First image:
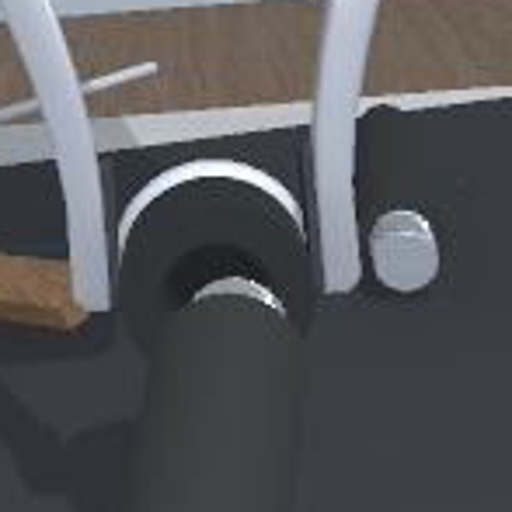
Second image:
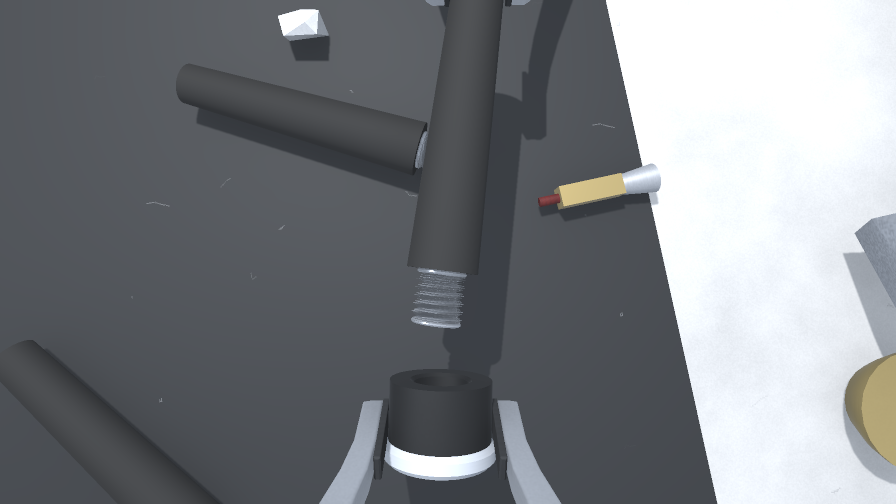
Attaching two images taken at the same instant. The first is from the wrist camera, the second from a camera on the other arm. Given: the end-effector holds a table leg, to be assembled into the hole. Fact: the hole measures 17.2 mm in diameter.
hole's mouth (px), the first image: (218, 299)
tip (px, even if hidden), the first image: (235, 324)
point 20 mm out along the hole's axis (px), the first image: (222, 344)
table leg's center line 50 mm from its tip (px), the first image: (213, 470)
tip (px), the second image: (435, 324)
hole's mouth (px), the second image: (441, 379)
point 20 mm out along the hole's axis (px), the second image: (442, 314)
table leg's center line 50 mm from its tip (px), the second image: (455, 165)
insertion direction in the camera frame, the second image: [-0.02, 1.00, -0.06]
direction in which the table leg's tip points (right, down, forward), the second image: [-0.13, 0.99, -0.06]
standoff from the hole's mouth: 17 mm
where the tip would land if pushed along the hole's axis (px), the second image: (434, 380)
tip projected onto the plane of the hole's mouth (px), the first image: (230, 287)
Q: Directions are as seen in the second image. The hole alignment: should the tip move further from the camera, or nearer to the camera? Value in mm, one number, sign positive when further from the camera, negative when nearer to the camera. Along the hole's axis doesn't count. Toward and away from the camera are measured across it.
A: +2
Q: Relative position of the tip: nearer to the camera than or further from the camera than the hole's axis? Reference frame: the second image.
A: nearer
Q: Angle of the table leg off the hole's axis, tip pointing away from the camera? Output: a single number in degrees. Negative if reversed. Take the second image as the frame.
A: 0
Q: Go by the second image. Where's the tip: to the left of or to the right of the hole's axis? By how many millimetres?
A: left, 2 mm
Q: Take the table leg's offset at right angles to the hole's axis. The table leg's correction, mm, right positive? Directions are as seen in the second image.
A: 2 mm
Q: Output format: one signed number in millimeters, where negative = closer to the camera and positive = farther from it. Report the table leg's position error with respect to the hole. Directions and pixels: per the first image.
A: -2
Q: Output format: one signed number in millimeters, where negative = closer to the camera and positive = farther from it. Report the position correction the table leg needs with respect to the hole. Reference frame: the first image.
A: 2
